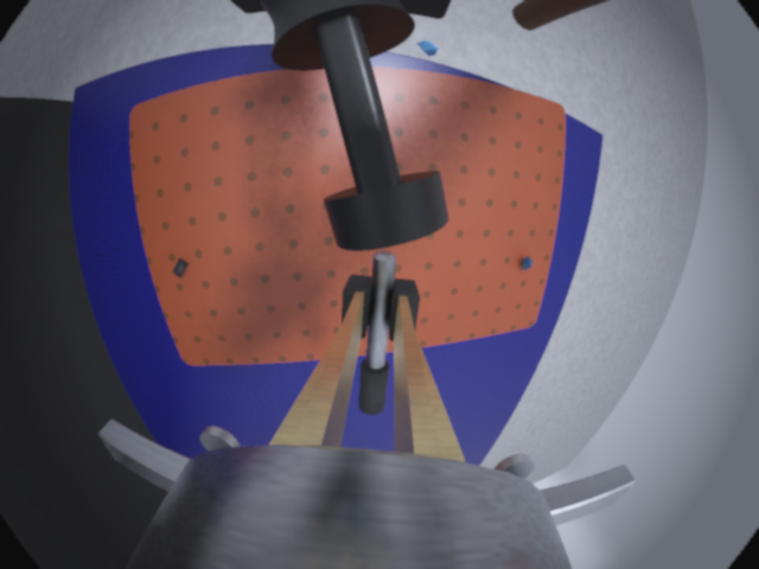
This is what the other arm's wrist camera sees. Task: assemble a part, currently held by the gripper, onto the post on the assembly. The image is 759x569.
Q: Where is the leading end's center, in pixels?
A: (392, 229)
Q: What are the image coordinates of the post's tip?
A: (385, 252)
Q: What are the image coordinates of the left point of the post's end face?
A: (377, 251)
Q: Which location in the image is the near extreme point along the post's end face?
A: (384, 255)
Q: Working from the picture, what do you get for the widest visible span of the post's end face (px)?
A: 15 px
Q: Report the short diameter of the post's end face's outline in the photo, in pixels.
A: 5 px
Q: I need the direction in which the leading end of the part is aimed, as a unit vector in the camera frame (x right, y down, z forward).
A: [0.23, 0.89, 0.40]
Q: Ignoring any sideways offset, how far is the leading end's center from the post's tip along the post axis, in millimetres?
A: 26.2 mm
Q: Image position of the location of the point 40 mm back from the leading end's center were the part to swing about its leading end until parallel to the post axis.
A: (412, 6)
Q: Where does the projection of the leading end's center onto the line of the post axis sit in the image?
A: (390, 189)
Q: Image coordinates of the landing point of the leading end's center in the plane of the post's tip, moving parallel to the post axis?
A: (380, 351)
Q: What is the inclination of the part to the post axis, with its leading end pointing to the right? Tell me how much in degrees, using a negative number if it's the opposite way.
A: 18
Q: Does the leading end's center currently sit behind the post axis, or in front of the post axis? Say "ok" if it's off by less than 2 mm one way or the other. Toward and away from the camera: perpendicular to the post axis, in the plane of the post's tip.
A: In front
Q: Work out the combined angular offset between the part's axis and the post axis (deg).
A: 18 deg
